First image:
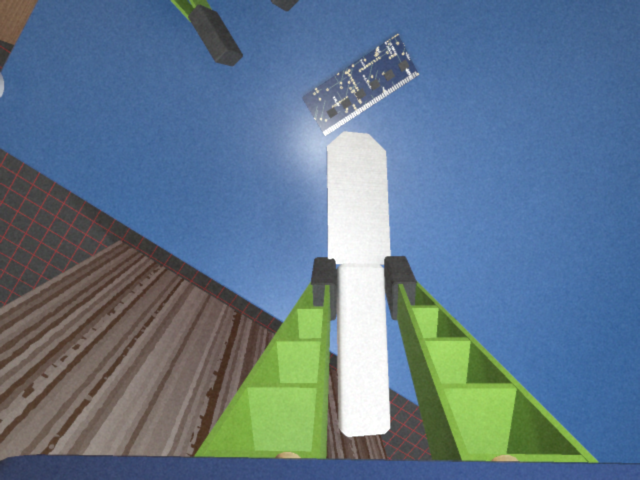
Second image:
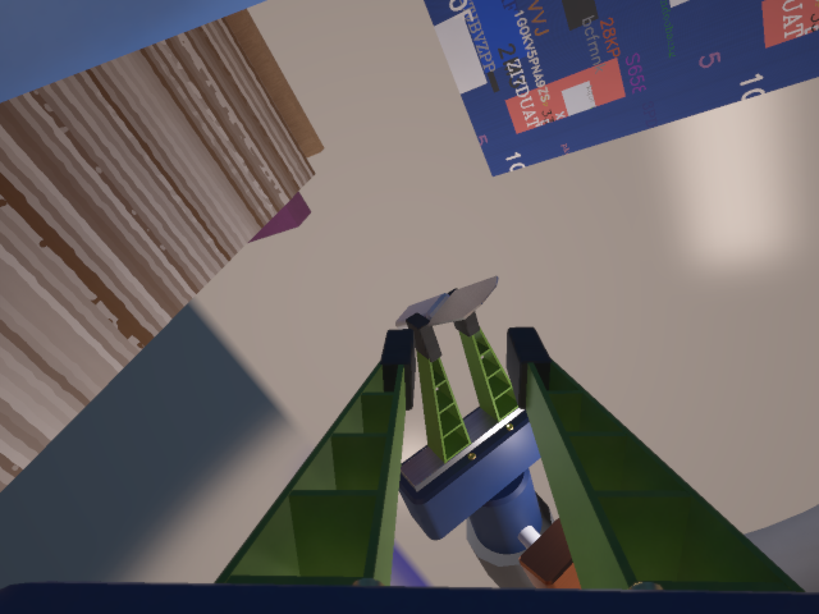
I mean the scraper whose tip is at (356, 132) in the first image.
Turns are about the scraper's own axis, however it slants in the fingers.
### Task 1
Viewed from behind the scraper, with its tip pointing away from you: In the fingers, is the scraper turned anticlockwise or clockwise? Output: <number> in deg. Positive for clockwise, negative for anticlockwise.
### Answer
16.8

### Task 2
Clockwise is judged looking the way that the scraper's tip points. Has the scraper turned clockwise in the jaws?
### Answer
Yes
